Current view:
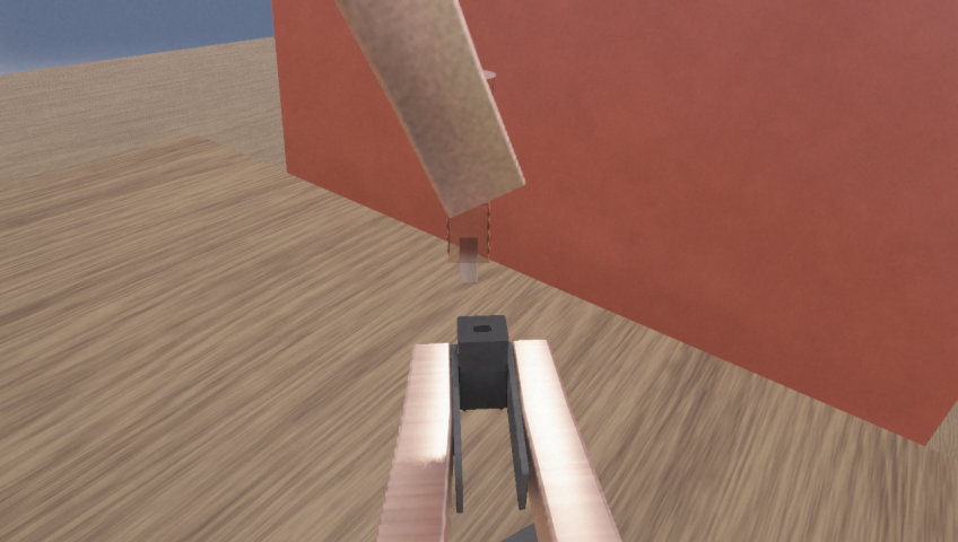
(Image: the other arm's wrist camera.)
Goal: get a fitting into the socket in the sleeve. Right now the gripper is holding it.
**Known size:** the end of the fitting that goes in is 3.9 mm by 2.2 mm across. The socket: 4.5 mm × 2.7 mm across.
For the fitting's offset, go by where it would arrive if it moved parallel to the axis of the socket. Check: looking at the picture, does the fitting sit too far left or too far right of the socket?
Too far left

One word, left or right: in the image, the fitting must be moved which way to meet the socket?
right

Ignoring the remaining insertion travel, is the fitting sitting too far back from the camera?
No.
